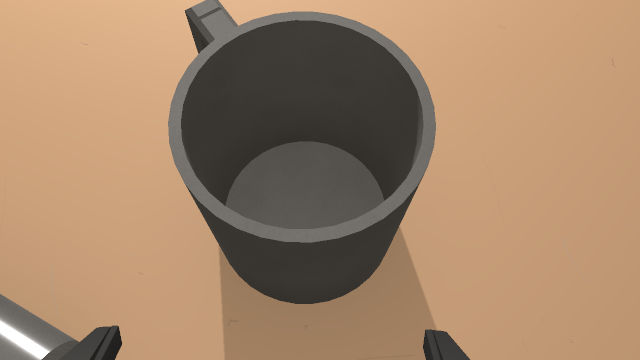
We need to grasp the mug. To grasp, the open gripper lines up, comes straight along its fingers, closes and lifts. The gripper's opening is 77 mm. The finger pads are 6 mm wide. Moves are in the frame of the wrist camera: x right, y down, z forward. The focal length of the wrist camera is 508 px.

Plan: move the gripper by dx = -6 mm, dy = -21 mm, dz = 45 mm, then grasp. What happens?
A finger hits the mug on the way in.
